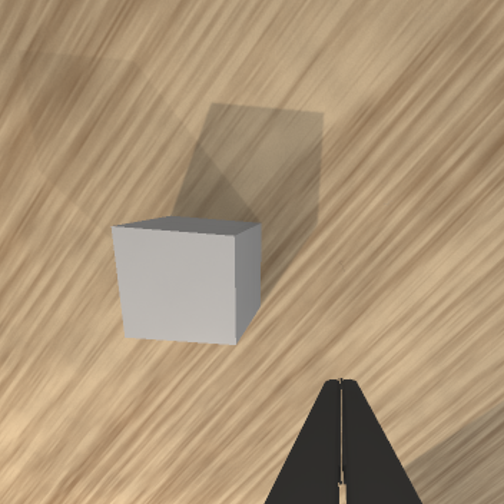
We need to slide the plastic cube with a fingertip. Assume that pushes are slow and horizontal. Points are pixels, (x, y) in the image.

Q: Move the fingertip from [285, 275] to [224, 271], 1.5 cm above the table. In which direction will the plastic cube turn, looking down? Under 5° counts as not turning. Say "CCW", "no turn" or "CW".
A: no turn

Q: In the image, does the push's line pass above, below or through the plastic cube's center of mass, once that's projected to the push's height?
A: Through it

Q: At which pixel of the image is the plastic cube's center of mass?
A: [200, 274]

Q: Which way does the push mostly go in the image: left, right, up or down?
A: left
